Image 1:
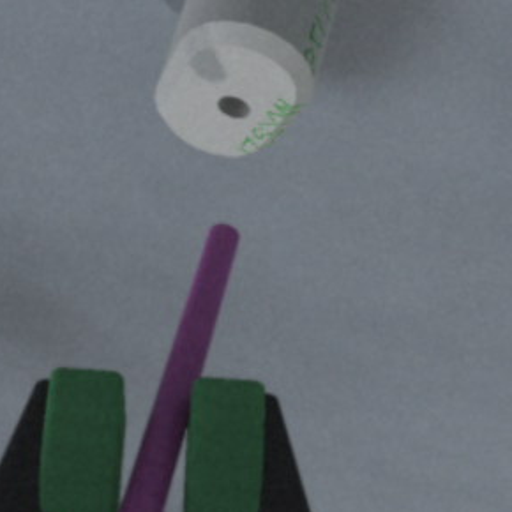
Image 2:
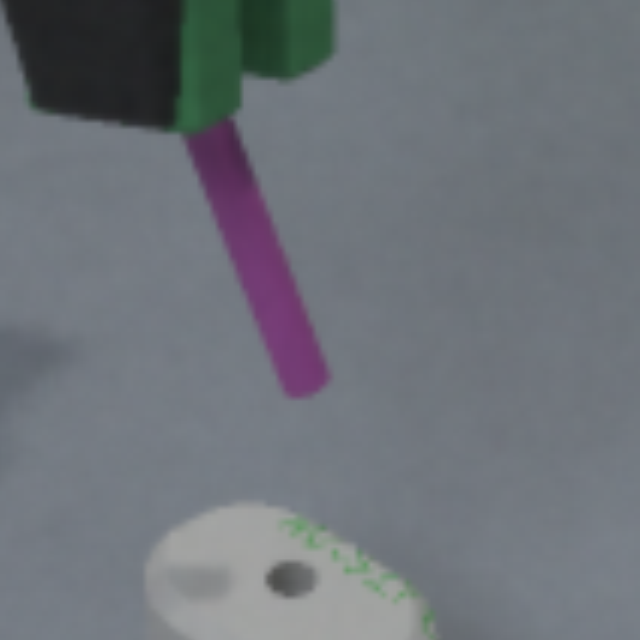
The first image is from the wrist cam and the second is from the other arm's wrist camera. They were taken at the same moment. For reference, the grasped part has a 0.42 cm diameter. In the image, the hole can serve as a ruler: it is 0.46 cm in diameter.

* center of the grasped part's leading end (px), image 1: (224, 234)
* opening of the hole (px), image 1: (233, 107)
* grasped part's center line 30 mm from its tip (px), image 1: (169, 416)
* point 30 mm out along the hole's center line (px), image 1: (173, 307)
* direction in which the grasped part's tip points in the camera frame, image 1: [0.20, -0.76, 0.62]
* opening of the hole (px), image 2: (292, 579)
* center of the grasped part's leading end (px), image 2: (308, 386)
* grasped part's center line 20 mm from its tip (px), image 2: (222, 165)
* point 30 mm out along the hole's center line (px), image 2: (287, 295)
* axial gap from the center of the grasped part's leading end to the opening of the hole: 19 mm
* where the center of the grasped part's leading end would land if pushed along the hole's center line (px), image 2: (309, 554)
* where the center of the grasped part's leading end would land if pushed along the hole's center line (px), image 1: (259, 113)
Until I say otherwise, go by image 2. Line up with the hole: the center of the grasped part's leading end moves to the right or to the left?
left
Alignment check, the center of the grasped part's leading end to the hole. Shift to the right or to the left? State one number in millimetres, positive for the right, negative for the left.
-2
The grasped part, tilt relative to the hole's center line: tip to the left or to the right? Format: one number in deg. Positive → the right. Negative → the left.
18.8
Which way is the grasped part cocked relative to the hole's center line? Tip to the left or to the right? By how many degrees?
right, 18.8°
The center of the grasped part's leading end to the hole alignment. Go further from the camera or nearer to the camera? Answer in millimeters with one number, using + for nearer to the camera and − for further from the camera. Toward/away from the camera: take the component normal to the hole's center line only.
3
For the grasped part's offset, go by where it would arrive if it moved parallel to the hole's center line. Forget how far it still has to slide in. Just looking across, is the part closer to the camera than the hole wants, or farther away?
farther away
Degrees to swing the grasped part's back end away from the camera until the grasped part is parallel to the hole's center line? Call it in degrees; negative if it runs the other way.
-11.6
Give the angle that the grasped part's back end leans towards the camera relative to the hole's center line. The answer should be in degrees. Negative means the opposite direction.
-11.6
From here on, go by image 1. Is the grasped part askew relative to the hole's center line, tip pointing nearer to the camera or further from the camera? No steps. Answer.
further
